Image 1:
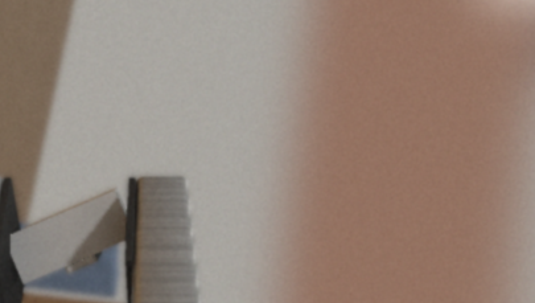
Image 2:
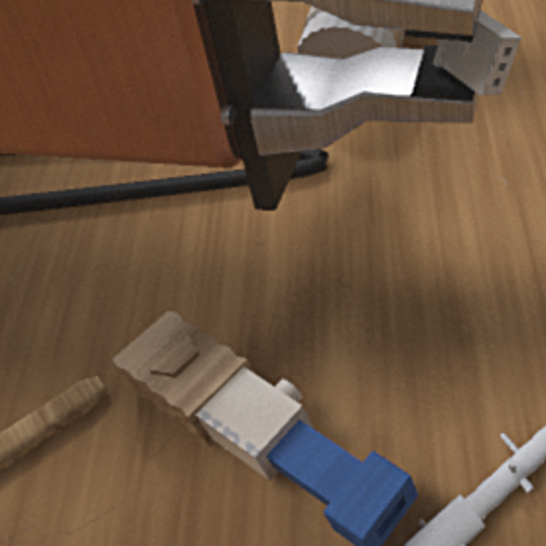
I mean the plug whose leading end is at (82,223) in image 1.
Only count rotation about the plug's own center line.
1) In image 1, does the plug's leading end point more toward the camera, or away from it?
Away
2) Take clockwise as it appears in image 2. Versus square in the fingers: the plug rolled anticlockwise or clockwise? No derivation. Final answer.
Clockwise
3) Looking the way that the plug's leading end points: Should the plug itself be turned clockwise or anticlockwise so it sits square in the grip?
Clockwise
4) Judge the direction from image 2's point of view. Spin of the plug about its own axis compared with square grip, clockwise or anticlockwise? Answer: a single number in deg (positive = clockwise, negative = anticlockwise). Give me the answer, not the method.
23
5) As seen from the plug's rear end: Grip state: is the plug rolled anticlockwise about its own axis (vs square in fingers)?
Yes
